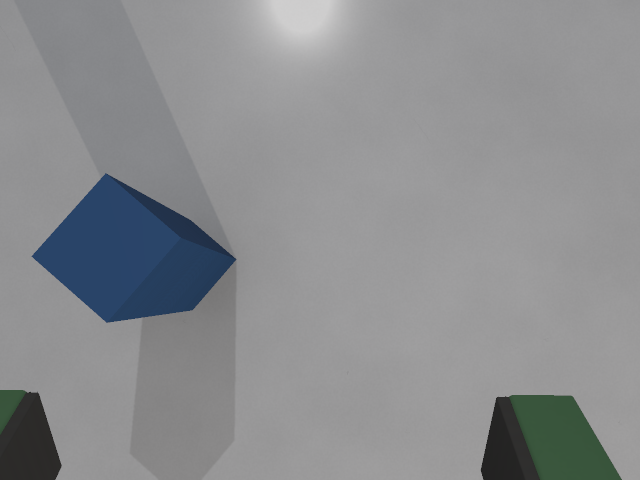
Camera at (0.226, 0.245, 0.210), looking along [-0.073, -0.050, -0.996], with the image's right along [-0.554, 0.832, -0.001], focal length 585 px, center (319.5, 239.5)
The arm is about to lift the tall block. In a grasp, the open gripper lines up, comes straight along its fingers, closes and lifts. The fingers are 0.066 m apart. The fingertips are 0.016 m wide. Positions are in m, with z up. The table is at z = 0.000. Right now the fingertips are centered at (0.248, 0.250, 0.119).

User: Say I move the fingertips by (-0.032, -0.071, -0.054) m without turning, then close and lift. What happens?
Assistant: It slips out of the fingers as they lift.
